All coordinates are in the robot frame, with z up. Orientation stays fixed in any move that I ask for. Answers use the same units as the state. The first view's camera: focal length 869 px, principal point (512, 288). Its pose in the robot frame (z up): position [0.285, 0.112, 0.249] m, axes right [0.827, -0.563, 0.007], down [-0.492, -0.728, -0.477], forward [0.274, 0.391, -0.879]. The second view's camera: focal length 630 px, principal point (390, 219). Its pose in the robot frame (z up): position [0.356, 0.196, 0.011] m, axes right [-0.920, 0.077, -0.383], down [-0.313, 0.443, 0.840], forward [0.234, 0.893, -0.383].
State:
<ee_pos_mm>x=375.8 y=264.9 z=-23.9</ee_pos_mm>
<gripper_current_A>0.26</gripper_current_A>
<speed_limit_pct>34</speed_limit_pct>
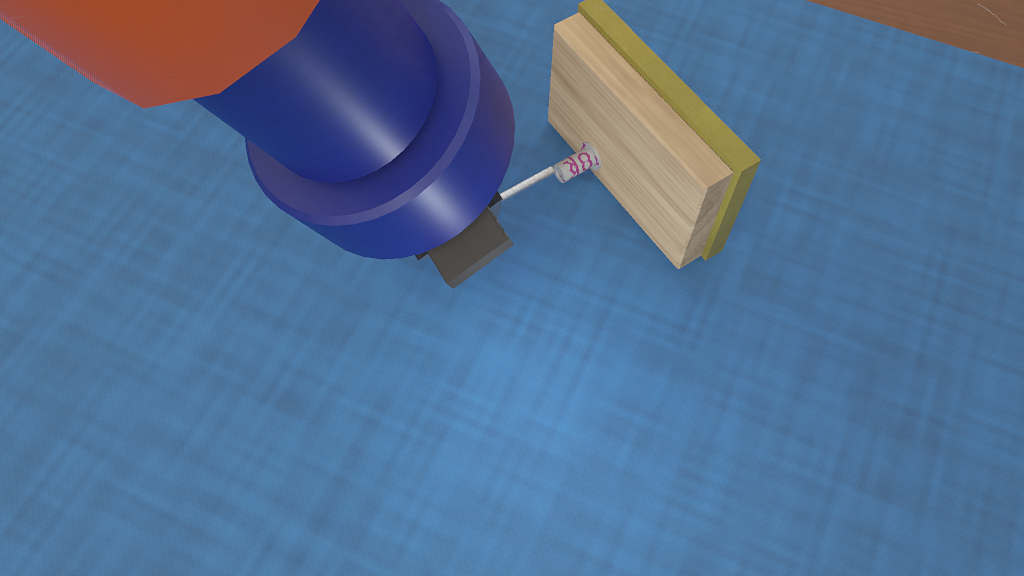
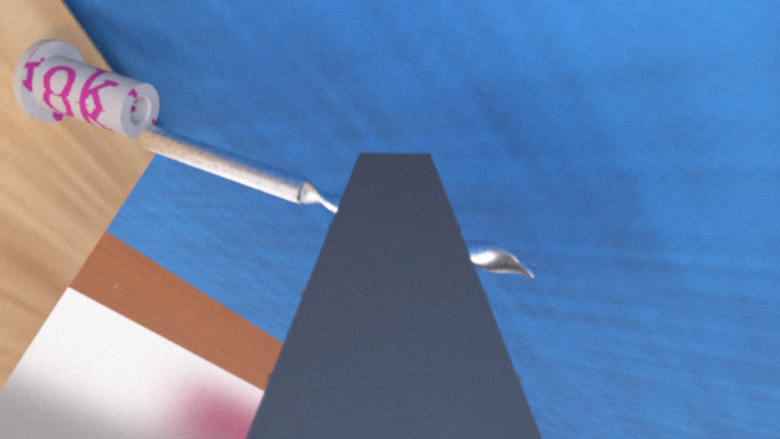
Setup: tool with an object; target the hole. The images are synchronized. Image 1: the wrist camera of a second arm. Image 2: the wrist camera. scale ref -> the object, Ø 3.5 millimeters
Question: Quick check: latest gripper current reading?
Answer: 0.26 A
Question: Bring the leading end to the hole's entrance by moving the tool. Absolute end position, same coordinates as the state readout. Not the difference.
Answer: x=377.8 y=263.6 z=-26.6
